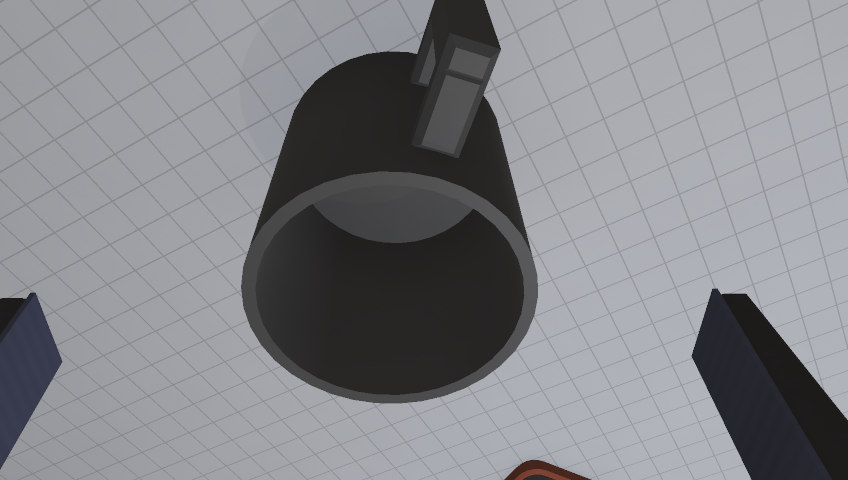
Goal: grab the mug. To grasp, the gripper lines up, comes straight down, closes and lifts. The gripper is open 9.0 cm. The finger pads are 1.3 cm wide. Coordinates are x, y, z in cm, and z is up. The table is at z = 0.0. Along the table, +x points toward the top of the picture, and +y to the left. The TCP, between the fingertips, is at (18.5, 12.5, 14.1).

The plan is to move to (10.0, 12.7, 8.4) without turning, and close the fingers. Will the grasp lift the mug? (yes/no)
no

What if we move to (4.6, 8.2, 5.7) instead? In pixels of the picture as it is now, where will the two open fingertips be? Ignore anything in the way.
(396, 465) and (649, 462)

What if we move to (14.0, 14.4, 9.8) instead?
(108, 352) and (508, 349)
